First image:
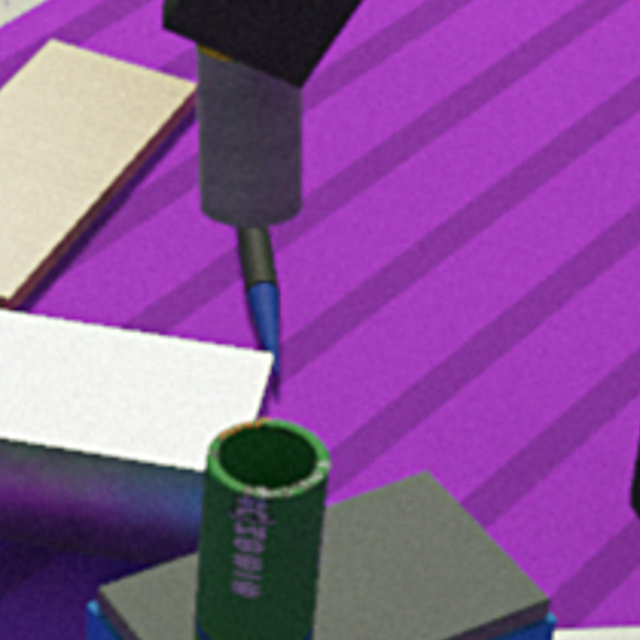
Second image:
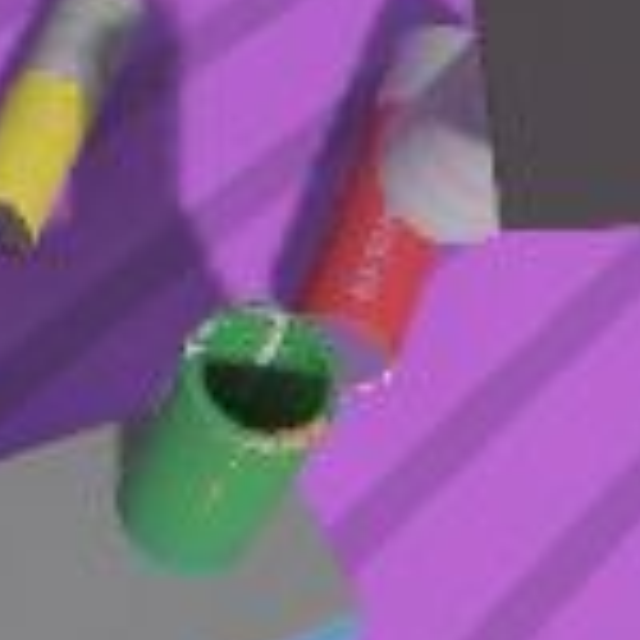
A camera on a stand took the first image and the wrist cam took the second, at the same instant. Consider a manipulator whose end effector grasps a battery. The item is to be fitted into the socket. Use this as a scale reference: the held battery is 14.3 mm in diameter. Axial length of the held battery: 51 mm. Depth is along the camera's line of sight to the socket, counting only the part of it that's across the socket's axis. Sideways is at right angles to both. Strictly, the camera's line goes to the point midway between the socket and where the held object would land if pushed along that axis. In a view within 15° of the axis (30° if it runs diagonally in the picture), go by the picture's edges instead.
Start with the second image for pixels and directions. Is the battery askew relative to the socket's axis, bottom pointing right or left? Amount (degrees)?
8 degrees left
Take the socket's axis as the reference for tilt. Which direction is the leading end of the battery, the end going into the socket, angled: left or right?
left
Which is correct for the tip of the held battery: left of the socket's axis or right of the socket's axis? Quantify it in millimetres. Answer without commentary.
4.9 mm right
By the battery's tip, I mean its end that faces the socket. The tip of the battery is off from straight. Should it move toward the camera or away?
toward
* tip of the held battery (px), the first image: [251, 208]
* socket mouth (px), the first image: [267, 456]
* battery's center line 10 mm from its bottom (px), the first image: [250, 141]
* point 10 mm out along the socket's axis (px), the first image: [272, 403]
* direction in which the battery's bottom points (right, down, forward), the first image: [0.00, 0.90, 0.44]
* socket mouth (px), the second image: [265, 373]
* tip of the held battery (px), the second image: [447, 172]
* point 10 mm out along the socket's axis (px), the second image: [291, 329]
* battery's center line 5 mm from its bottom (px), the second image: [469, 153]
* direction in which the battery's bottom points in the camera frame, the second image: [-0.44, 0.18, 0.88]
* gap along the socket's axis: 43.8 mm
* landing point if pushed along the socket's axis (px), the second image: [308, 388]
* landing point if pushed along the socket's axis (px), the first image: [233, 451]
